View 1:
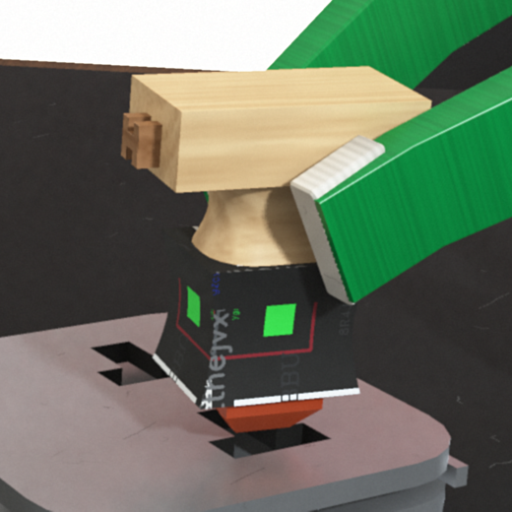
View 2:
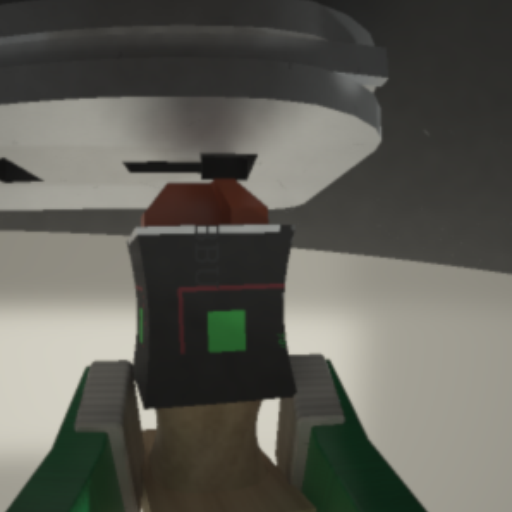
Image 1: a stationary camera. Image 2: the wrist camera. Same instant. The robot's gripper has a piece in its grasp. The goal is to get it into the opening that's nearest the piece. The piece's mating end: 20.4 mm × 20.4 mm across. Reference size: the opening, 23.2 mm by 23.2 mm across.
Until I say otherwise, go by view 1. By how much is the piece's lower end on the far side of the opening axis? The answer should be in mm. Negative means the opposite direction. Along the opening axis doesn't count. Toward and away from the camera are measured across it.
-1.8

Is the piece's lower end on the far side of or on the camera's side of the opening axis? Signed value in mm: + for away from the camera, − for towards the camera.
-1.8

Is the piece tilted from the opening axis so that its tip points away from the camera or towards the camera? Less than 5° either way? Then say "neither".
neither

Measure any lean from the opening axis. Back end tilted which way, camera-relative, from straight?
Toward the camera.

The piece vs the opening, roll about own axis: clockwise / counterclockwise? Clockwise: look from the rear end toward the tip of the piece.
clockwise

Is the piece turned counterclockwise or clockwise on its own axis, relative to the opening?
clockwise

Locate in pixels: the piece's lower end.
[250, 417]

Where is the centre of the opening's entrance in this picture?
[249, 428]

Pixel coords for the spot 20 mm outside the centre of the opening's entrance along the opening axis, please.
[255, 333]

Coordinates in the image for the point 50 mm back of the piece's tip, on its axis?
[272, 178]

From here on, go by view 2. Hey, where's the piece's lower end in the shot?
[196, 184]

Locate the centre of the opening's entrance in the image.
[188, 167]

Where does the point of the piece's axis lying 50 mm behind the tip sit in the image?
[205, 449]

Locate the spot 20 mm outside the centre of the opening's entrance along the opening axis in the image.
[186, 276]

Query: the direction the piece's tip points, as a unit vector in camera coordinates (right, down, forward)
[-0.03, -0.99, -0.11]

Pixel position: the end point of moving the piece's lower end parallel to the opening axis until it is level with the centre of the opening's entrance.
[197, 168]

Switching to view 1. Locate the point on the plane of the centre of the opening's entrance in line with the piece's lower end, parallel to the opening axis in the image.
[249, 431]
